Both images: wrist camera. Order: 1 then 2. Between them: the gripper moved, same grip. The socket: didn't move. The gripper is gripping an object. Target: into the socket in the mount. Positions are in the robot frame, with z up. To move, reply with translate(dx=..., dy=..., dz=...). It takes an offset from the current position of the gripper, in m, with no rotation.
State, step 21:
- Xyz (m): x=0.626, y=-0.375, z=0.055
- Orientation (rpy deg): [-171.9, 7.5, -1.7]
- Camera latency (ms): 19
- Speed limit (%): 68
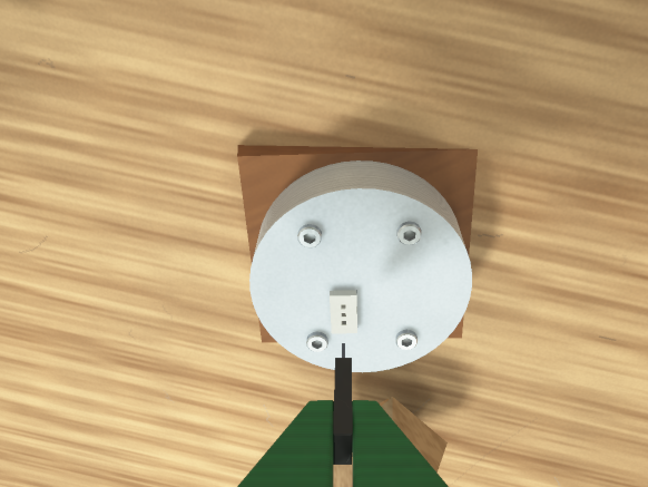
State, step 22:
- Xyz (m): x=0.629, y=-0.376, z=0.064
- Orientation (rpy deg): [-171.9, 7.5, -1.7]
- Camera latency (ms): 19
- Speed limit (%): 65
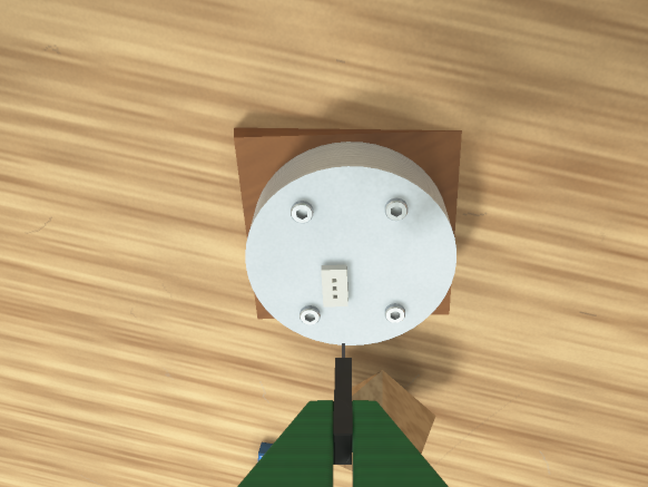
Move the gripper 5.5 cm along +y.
translate(dx=0.000, dy=0.055, dz=0.000)
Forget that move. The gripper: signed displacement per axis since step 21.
x=0.003, y=-0.001, z=0.009
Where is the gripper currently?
x=0.629, y=-0.376, z=0.064
